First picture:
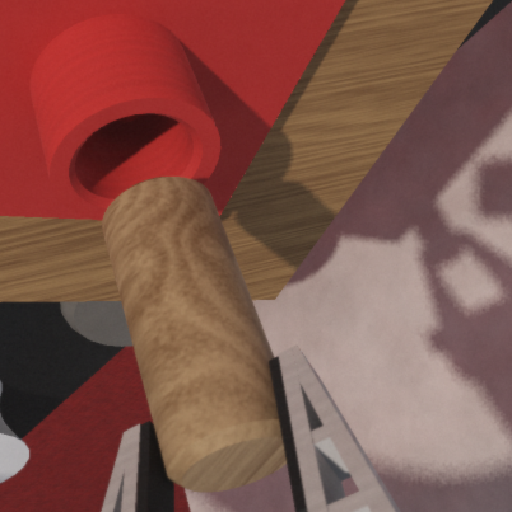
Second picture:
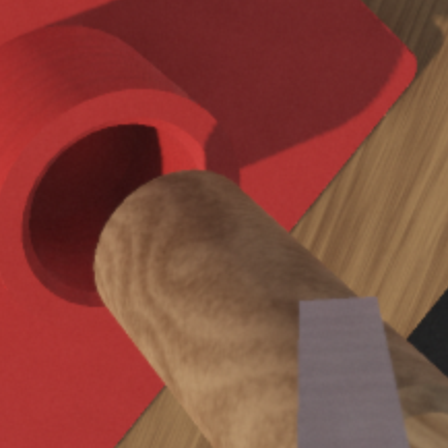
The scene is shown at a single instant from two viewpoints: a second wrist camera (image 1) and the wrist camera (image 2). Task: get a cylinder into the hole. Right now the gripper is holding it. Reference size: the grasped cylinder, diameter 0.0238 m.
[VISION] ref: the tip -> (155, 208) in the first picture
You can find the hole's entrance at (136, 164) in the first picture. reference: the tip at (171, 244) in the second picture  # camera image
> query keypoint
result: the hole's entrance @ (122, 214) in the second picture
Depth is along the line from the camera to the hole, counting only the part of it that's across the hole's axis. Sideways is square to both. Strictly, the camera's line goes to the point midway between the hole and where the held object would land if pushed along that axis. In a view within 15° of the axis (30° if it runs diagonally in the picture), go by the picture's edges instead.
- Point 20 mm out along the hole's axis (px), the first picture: (159, 235)
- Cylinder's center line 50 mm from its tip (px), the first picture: (226, 427)
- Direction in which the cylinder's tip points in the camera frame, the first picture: [-0.25, -0.74, 0.62]
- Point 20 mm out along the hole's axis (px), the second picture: (180, 280)
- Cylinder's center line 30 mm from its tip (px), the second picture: (276, 359)
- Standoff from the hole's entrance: 11.3 mm
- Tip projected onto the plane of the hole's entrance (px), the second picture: (138, 208)
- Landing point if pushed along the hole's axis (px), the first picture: (143, 170)
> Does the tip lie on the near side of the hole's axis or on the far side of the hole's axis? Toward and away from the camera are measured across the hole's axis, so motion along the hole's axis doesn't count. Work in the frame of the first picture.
Far side
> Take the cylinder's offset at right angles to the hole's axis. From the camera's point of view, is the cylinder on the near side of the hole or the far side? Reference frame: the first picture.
The far side.
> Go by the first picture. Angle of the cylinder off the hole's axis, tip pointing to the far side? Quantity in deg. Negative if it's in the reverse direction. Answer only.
0
